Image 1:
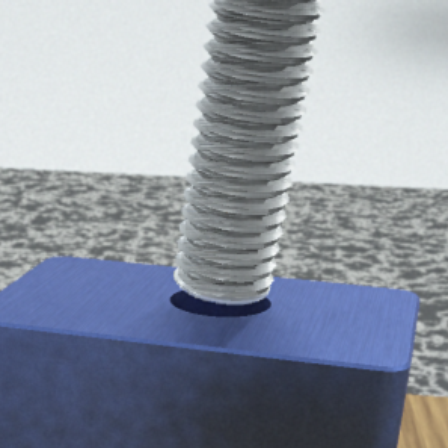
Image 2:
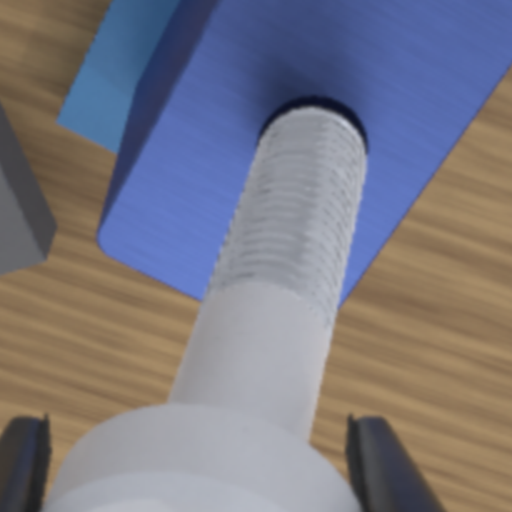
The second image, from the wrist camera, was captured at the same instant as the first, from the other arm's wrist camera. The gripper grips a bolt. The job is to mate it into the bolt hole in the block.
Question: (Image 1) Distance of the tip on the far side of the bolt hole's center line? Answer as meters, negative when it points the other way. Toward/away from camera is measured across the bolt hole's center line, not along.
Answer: 0.0000
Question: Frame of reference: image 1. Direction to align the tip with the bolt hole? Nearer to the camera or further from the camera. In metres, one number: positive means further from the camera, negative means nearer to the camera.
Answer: 0.0000
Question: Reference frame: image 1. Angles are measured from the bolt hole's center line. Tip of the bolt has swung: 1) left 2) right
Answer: 1
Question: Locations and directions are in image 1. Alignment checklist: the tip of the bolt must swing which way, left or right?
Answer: right
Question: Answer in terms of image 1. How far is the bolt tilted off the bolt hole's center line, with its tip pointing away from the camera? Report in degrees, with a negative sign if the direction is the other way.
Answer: +7.0
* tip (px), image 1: (221, 285)
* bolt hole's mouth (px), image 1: (220, 301)
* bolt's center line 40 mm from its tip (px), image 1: (257, 69)
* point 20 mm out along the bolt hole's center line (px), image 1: (226, 197)
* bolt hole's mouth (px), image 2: (311, 149)
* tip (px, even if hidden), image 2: (312, 157)
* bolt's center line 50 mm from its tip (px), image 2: (269, 309)
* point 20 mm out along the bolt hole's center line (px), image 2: (314, 197)
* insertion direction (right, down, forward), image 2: [0.07, -0.60, 0.80]
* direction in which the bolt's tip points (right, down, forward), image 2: [0.21, -0.63, 0.74]
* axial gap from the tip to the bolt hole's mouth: 0.0033 m
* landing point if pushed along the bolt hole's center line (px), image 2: (312, 150)
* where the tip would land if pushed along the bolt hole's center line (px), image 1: (220, 301)
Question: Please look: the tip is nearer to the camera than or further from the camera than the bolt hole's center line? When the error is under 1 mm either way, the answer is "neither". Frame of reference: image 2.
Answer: neither
